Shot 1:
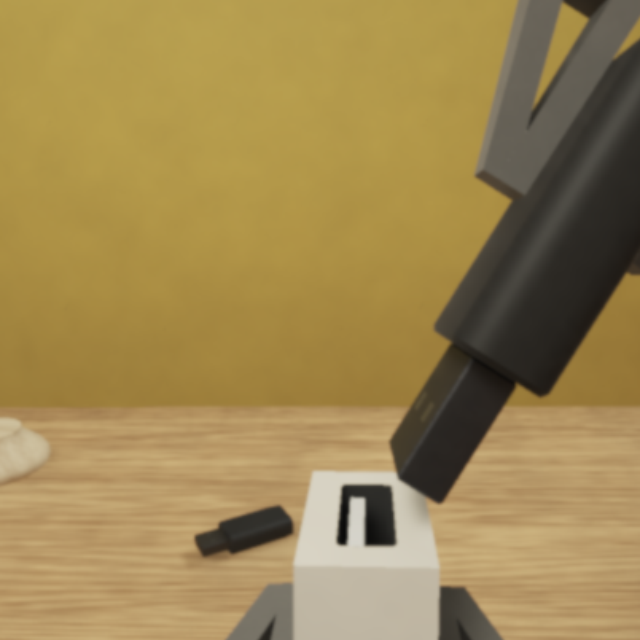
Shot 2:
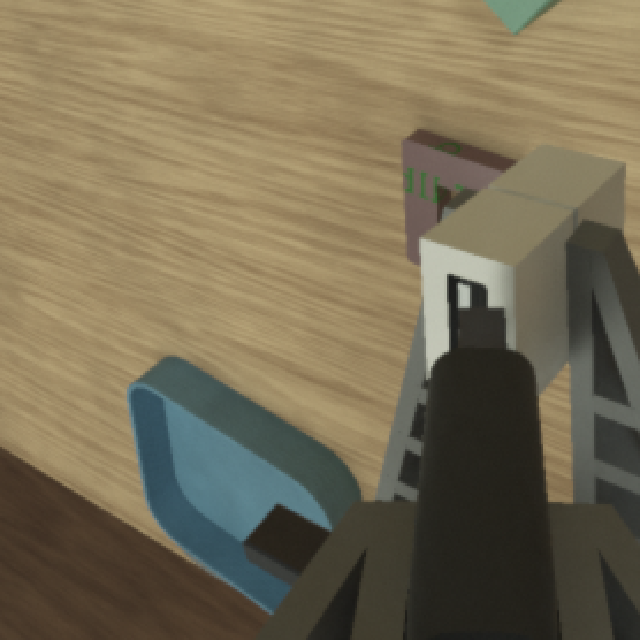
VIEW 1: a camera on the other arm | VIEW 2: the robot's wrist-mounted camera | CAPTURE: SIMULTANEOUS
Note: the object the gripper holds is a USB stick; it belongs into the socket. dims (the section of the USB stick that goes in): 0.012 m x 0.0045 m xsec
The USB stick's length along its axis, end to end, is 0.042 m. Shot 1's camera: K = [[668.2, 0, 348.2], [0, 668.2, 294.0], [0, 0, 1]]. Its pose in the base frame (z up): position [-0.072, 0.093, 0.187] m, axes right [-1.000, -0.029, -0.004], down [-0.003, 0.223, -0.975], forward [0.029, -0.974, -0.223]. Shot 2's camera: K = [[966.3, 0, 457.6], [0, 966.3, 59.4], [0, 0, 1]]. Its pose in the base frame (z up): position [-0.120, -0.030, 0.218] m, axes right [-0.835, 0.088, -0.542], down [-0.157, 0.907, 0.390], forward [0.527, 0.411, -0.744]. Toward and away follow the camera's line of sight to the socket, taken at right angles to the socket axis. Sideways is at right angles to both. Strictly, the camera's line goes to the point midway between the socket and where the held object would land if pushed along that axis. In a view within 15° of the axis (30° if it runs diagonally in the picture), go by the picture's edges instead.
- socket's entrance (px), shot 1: (366, 512)
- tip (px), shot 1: (411, 471)
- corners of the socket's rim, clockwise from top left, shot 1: (341, 483), (392, 484), (397, 547), (335, 546)
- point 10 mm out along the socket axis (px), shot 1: (367, 406)
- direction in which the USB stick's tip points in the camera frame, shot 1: [-0.53, 0.85, 0.03]
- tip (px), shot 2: (482, 360)
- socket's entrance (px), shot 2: (468, 330)
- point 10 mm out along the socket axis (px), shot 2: (413, 384)
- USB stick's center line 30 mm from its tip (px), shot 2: (482, 596)
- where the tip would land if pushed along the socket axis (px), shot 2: (502, 340)
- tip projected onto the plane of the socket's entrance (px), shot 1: (411, 511)

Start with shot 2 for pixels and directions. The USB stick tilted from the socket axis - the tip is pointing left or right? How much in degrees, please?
left, 21°

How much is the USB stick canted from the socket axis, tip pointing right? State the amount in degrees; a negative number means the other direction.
-21

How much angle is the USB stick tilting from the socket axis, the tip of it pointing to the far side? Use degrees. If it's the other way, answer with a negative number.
+25

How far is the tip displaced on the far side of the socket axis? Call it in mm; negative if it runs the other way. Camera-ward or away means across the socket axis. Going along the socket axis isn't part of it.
-2.7

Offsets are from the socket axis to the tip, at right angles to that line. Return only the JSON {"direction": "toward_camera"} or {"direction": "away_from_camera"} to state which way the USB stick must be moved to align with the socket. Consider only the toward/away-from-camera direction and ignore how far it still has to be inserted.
{"direction": "away_from_camera"}

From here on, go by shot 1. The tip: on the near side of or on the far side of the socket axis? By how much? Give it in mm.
far side, 0.5 mm
